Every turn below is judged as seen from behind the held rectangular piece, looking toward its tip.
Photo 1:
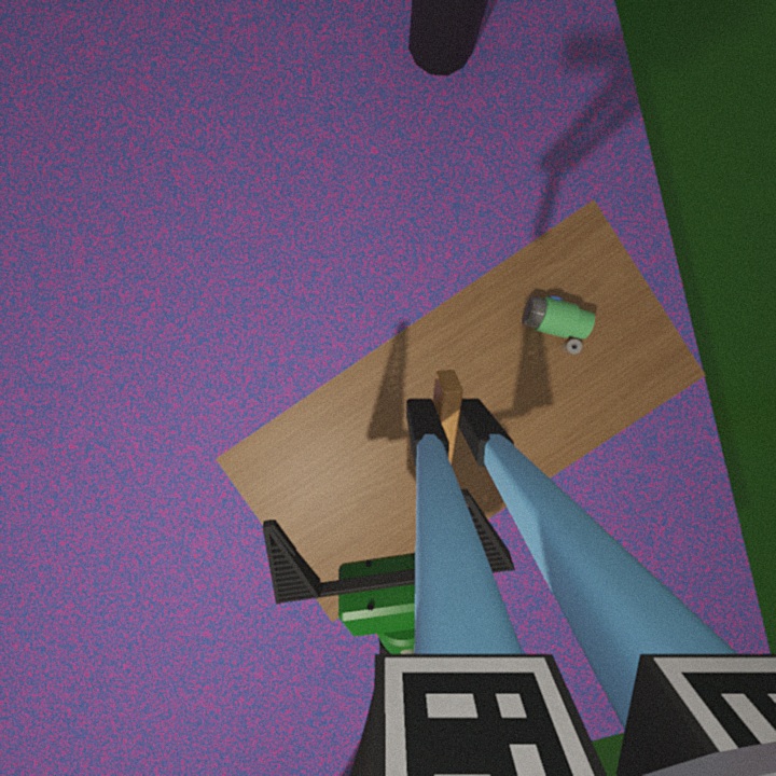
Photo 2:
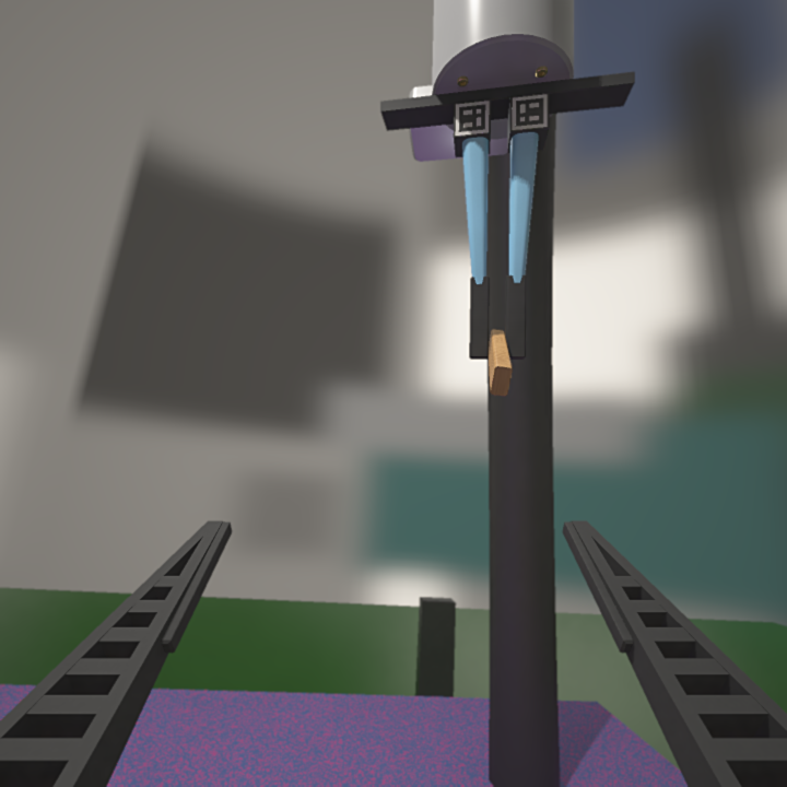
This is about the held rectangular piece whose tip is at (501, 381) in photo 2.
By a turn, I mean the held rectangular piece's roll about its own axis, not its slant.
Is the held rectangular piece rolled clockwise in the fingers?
No
